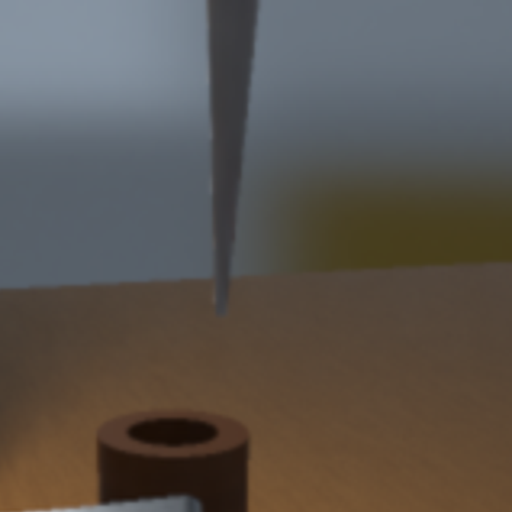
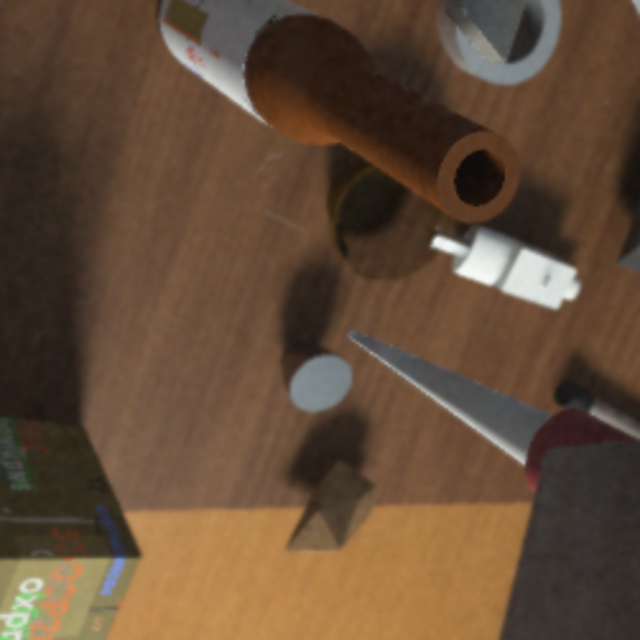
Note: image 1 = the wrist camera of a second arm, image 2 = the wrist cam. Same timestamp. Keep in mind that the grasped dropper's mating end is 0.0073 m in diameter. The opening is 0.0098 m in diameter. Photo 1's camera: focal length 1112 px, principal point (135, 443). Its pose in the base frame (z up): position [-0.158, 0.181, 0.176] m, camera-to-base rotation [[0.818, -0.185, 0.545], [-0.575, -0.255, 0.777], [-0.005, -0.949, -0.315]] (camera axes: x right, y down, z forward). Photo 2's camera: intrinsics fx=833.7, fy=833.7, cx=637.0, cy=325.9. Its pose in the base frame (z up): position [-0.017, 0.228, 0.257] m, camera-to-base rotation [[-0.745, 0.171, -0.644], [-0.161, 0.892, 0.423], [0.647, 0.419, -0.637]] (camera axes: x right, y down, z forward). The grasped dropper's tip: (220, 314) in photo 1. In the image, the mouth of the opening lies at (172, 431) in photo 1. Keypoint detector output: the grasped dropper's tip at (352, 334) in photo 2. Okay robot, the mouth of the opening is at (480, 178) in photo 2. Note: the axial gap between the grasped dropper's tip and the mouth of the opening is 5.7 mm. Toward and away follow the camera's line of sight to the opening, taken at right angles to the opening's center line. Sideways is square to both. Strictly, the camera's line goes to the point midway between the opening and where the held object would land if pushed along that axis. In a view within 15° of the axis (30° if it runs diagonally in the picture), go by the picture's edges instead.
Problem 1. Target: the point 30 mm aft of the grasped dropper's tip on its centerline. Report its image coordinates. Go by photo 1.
(230, 73)
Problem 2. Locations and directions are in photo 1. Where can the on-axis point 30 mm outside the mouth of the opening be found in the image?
(174, 132)
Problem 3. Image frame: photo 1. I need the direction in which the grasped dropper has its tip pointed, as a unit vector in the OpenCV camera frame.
[0.00, 0.89, 0.46]
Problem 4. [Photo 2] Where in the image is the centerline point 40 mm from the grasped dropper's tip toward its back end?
(515, 426)
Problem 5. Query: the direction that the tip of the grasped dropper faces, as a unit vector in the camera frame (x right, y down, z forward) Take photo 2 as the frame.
[-0.72, -0.28, 0.63]
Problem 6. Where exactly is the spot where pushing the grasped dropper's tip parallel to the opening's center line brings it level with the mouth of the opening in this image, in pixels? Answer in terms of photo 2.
(337, 319)
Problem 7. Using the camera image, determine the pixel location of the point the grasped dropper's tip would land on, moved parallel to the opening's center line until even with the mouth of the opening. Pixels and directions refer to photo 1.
(220, 357)
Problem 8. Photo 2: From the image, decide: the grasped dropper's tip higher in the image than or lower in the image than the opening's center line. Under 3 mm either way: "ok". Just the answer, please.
lower
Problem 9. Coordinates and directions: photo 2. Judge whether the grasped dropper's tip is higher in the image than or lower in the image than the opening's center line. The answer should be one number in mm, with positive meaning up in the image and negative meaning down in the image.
-32
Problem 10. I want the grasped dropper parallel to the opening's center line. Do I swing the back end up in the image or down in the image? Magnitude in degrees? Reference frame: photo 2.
down, 9°
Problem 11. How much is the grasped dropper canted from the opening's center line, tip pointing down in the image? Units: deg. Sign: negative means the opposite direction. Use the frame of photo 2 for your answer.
9
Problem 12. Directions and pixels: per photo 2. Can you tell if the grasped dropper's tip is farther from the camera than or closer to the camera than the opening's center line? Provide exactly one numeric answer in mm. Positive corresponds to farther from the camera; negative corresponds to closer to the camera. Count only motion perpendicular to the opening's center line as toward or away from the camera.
-5
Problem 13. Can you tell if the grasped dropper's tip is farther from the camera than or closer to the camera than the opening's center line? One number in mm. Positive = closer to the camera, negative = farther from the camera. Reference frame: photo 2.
5
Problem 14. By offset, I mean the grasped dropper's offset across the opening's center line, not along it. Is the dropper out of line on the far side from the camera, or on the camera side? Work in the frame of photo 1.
On the far side from the camera, 32 mm.
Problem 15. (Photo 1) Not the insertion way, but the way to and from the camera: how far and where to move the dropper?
32 mm closer to the camera
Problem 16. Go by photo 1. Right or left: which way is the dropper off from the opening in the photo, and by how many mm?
Right, 5 mm
